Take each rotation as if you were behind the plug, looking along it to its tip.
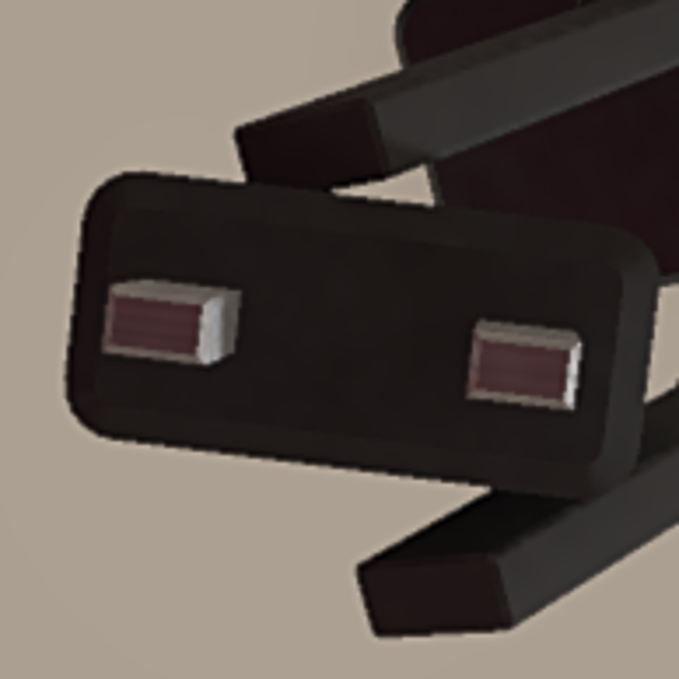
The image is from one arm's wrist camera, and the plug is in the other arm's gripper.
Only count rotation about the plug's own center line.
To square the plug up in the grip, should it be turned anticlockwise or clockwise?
Clockwise
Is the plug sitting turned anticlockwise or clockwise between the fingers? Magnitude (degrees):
22° anticlockwise
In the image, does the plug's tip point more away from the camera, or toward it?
Toward
